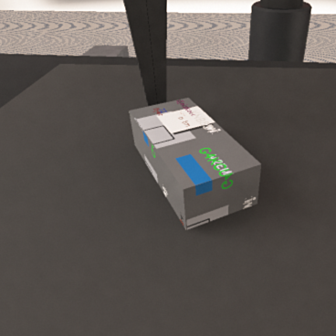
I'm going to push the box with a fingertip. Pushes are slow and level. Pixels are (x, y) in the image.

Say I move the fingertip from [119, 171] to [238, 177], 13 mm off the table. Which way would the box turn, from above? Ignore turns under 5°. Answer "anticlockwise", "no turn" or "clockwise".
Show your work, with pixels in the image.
In the image, it goes mostly right.
The center of mass is at [187, 153].
The push's line passes below the center of mass.
Pushing right, below the center of mass, turns it counterclockwise.
Answer: anticlockwise
